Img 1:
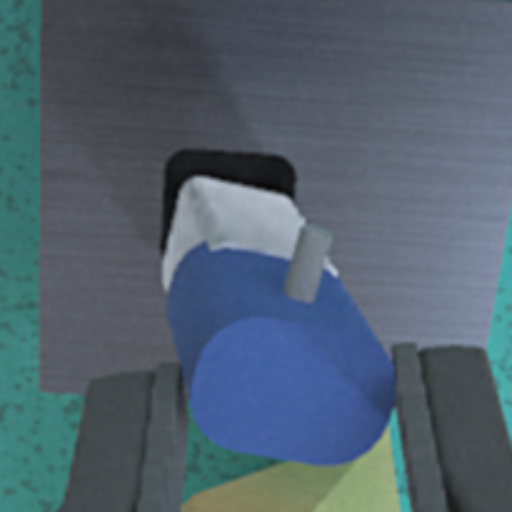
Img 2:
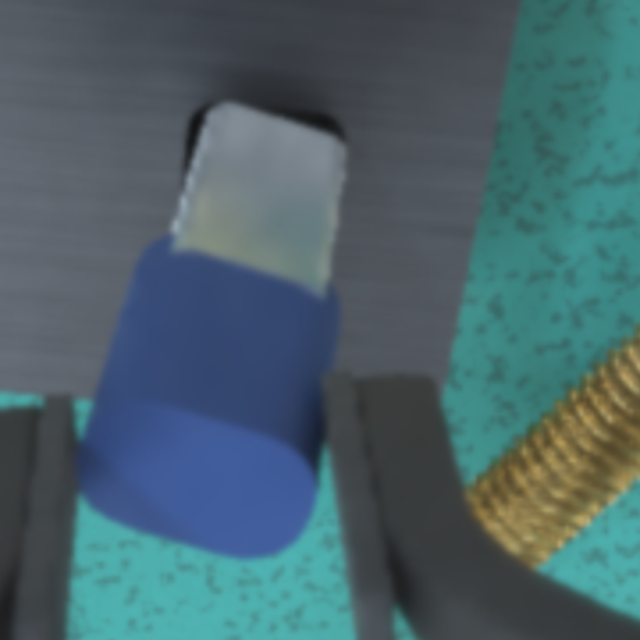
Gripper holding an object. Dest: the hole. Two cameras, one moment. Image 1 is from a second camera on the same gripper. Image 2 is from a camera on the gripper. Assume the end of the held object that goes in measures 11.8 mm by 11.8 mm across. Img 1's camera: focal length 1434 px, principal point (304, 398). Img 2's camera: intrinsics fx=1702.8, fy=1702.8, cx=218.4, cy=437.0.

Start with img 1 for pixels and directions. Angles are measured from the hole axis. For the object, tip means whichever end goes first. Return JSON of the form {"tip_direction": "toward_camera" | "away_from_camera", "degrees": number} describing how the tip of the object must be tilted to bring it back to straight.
{"tip_direction": "toward_camera", "degrees": 5.5}
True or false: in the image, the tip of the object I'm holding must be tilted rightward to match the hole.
True
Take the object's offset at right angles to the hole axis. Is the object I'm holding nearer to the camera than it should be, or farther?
It's farther than it should be.
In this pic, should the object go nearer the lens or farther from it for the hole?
Nearer
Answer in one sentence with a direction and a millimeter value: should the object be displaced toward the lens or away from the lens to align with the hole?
It should be displaced 1.8 mm toward the lens.
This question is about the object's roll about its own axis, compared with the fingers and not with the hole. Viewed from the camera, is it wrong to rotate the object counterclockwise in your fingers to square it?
No
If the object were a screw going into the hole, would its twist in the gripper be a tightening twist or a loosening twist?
It would be a tightening twist of 20.5 degrees.
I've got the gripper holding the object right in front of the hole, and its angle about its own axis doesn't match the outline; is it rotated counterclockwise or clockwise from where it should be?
It's rotated 10.9° clockwise from where it should be.
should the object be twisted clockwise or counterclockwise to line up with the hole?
counterclockwise
